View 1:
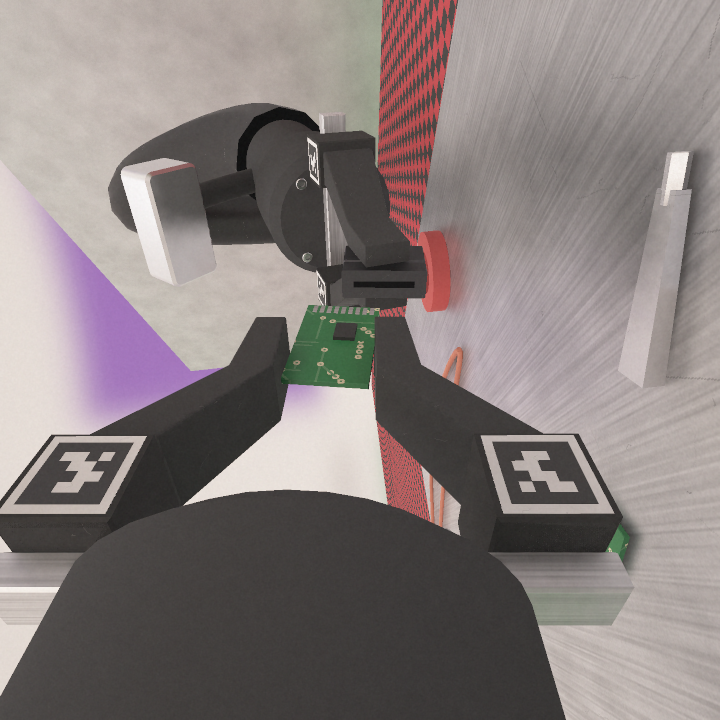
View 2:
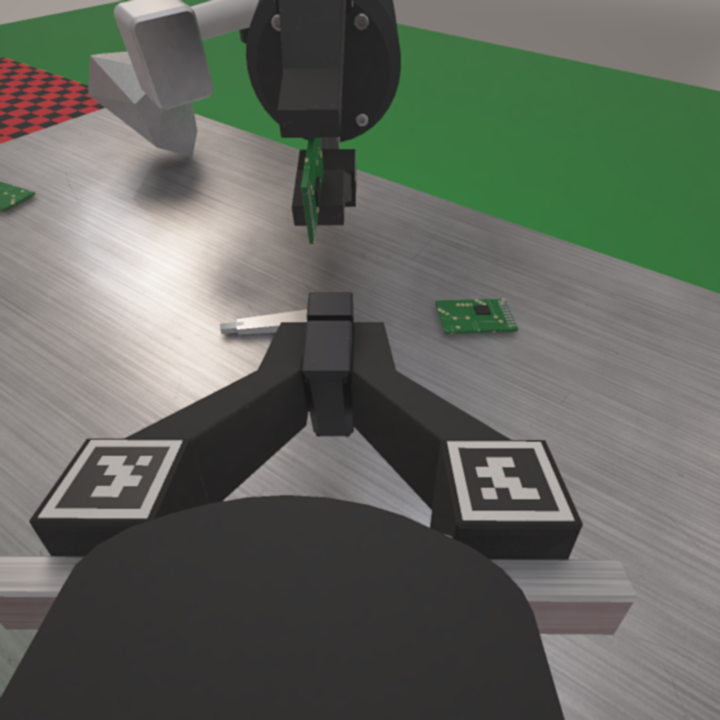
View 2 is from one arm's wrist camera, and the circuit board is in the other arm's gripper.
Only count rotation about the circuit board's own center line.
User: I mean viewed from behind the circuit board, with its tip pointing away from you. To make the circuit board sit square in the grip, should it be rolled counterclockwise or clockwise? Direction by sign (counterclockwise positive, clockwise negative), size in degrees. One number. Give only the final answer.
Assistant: 0
